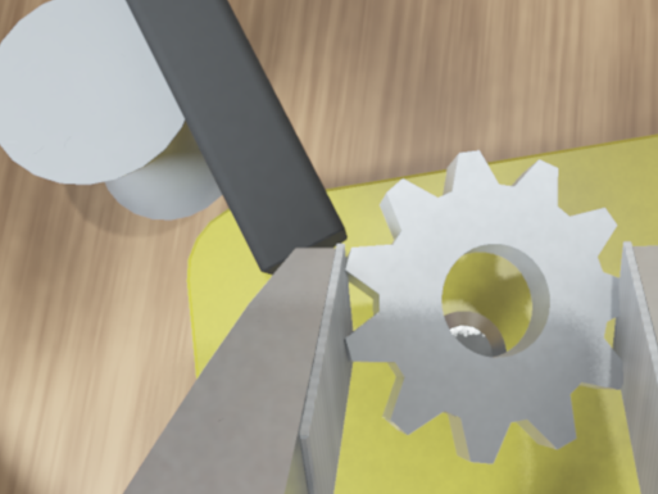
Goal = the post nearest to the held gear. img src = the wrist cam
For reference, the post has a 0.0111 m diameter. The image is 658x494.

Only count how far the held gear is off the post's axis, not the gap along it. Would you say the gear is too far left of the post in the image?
No
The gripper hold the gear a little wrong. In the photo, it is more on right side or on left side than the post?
Right side
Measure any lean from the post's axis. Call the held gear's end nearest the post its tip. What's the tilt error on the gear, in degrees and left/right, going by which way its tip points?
8° left
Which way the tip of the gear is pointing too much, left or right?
It points too much to the left.
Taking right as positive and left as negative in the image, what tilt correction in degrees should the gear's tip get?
8°
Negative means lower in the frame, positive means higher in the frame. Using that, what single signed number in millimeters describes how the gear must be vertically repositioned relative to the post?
-6 mm
